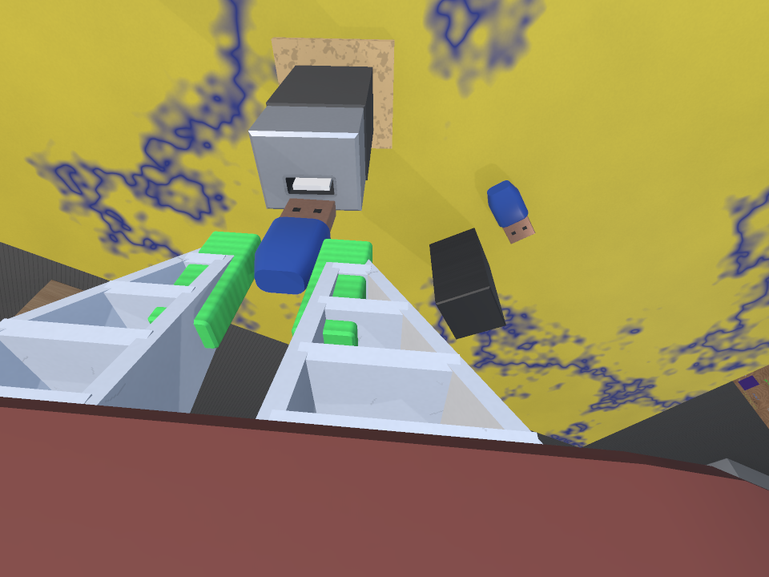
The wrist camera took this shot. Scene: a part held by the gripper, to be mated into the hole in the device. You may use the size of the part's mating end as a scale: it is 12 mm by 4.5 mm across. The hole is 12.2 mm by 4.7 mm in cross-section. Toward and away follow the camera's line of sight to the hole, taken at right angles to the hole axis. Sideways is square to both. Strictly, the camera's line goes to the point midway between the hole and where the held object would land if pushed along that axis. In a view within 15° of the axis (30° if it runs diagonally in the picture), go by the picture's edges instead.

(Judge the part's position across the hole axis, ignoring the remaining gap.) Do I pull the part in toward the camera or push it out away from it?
Pull it in toward the camera, 4.1 mm.
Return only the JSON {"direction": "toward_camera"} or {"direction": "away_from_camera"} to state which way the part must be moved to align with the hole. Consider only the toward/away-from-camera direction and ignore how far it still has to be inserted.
{"direction": "toward_camera"}
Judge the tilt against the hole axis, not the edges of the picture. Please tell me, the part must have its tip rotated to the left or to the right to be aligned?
To the left.
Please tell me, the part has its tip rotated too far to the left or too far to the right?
Too far to the right.
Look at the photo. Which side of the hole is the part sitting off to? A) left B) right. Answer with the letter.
B
